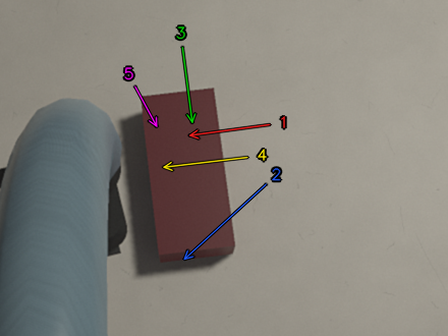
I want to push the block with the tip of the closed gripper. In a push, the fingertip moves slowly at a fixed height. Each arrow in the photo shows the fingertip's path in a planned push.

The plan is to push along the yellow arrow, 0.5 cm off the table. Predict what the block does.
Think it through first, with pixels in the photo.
The push goes from (247, 157) to (163, 167).
In the photo, it goes mostly left.
The center of mass is at (186, 175).
The push's line passes above the center of mass.
Pushing left, above the center of mass, turns it counterclockwise.
Answer: It slides, and turns counterclockwise by about 35° (seen from above).
